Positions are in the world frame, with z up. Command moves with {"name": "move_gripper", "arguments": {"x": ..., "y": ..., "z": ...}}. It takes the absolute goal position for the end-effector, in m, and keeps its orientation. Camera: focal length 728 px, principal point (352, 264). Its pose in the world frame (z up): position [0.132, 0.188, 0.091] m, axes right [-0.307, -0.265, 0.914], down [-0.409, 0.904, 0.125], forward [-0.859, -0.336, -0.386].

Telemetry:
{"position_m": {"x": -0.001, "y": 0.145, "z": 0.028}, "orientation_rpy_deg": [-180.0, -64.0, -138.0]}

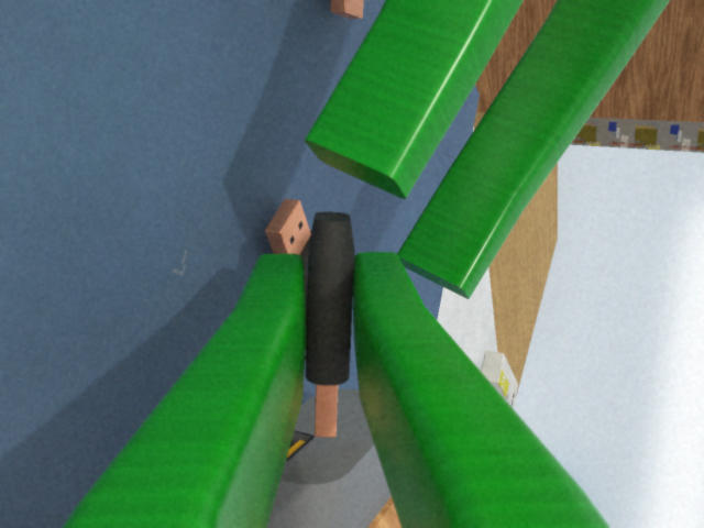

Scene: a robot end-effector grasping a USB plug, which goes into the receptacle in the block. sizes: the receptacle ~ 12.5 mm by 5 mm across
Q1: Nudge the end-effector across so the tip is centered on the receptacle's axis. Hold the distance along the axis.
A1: {"name": "move_gripper", "arguments": {"x": -0.001, "y": 0.145, "z": 0.019}}
